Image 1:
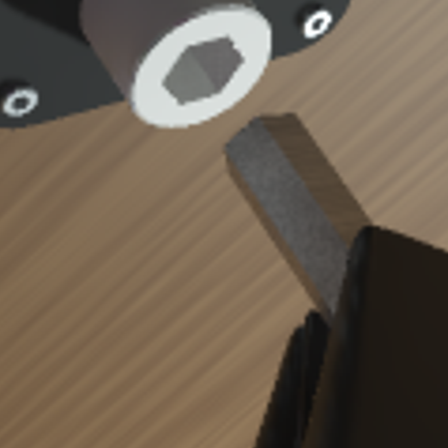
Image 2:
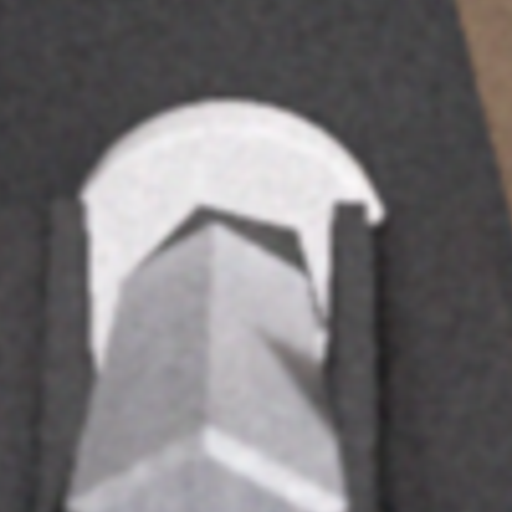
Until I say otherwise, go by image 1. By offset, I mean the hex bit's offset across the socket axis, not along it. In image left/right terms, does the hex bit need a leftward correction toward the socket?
Yes

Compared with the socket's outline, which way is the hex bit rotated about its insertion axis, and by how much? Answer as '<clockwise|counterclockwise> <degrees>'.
clockwise 16

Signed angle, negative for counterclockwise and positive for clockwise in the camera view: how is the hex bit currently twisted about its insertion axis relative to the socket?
16°
